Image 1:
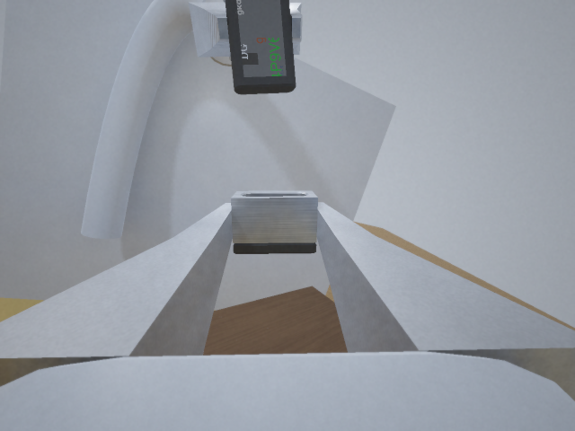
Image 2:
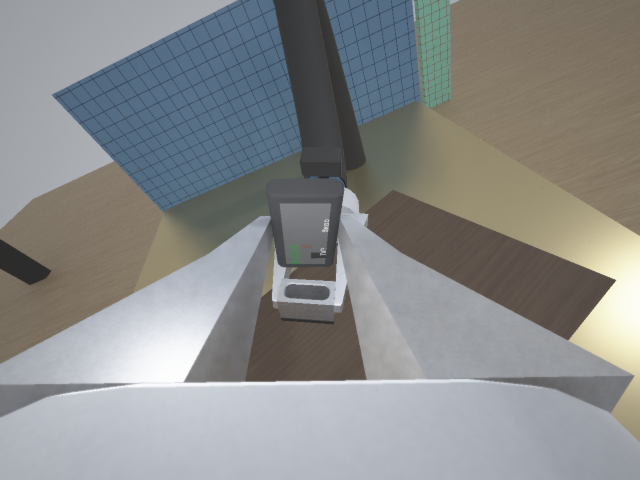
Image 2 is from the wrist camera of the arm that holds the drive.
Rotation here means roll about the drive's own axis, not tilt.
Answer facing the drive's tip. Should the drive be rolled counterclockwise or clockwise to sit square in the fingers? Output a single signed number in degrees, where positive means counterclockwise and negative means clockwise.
0
